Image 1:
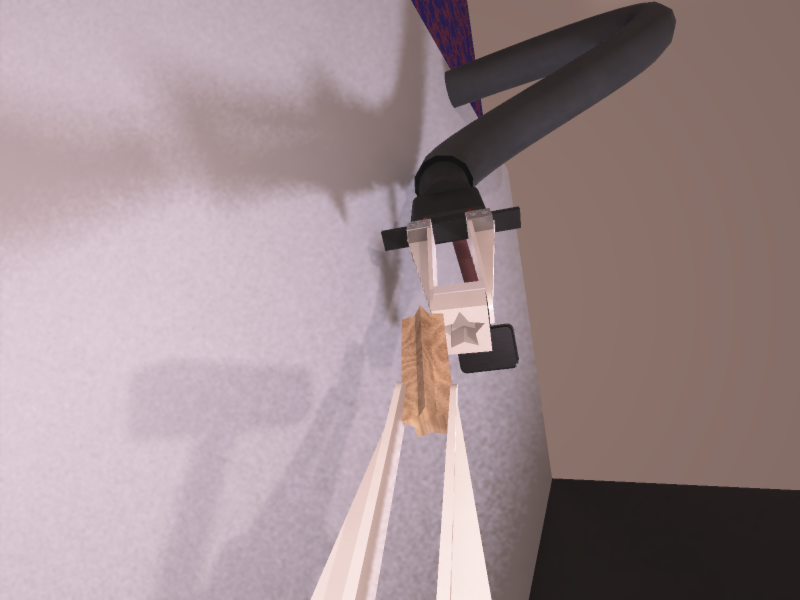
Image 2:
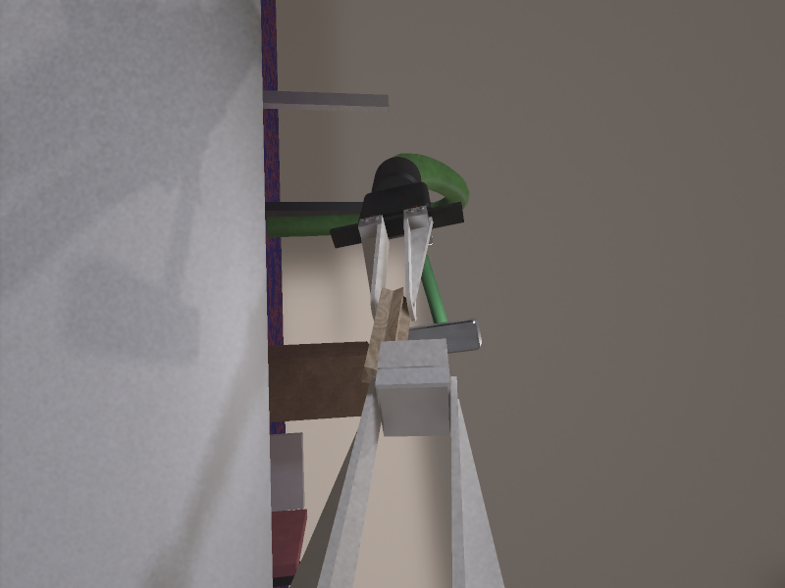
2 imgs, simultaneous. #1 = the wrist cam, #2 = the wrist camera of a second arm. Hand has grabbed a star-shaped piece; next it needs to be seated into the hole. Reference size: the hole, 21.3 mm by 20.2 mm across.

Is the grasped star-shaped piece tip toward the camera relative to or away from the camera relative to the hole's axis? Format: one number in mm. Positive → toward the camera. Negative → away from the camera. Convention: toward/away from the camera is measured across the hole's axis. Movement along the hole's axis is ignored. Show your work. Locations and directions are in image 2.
Tip at x=380, y=378, hole at x=415, y=365
Gap along the axis ≈ 6.3 mm
Pushed straight in, it lands at x=379, y=388
Its miss has a component of 25.5 px away from the camera
Scale that way ≈ 1.8 px/mm
Offset = 25.5 / 1.8 = 14.2 mm
Answer: -14.2

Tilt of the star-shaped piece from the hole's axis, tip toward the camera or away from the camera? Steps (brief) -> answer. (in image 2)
Tip at x=380, y=378
50 mm back along its center line: x=394, y=301
If it were straight, that would be at x=387, y=312
The difference has a component of 12.7 px toward the camera
At about 1.55 px/mm, that's 12.7 / 1.55 = 8.2 mm
Its back end leans asin(8.2 / 50) = 9° that way, so its tip points away from the camera
Answer: away

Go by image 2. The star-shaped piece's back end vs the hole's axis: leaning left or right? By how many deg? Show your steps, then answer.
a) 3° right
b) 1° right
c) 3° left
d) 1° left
Tip at x=380, y=378
50 mm back along its center line: x=394, y=301
If it were straight, that would be at x=387, y=312
The difference has a component of 5.6 px right
At about 1.87 px/mm, that's 5.6 / 1.87 = 3.0 mm
Its back end leans asin(3.0 / 50) = 3° that way, so its tip points left
Answer: a
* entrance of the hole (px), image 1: x=462, y=331
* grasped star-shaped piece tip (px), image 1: x=423, y=321
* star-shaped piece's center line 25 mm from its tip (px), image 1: x=425, y=363
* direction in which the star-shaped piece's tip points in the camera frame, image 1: [0.00, -0.63, 0.78]
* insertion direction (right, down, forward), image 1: [0.12, -0.52, 0.85]
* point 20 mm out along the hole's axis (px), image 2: x=415, y=335
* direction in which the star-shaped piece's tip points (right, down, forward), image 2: [-0.12, 0.65, -0.75]
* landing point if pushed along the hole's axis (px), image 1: x=424, y=313
